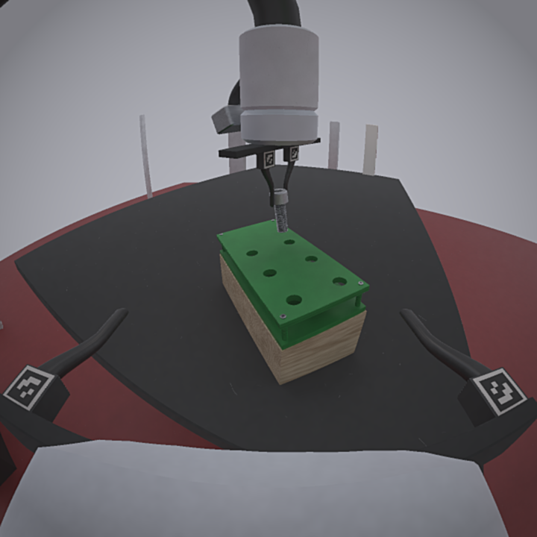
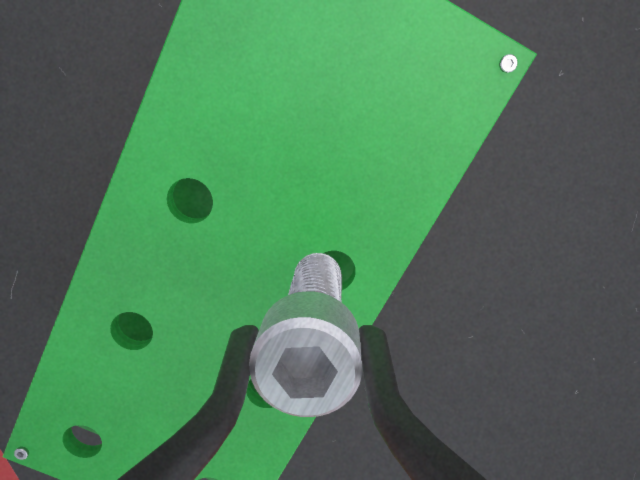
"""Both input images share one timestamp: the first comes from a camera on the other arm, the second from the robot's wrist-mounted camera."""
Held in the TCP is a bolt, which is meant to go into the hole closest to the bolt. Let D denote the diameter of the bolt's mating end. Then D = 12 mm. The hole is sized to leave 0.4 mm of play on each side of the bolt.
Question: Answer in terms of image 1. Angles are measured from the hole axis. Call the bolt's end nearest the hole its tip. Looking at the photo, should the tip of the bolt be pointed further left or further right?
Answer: It should be pointed further left.

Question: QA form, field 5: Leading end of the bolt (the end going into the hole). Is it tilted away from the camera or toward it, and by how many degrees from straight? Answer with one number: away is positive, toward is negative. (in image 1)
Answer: 2°

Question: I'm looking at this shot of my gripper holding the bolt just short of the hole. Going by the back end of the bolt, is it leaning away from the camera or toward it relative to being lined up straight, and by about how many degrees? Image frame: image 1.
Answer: Toward the camera, 2°

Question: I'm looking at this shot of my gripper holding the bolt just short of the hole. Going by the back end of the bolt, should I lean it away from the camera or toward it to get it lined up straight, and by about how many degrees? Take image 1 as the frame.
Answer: Away from the camera, 2°

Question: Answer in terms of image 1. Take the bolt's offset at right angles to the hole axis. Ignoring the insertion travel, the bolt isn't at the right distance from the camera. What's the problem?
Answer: It's too close to the camera.

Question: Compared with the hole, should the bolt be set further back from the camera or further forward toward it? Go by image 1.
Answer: Further back

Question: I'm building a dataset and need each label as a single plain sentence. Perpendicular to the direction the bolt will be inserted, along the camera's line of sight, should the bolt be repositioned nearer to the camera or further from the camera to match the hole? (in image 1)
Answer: It should be repositioned further from the camera.

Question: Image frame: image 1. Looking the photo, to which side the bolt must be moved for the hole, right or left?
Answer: Right

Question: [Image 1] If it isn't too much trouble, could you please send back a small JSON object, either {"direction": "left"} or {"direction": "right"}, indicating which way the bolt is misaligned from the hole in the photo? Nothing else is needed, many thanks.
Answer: {"direction": "left"}

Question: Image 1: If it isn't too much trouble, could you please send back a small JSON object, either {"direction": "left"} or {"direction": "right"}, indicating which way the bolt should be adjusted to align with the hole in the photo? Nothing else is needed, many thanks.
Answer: {"direction": "right"}
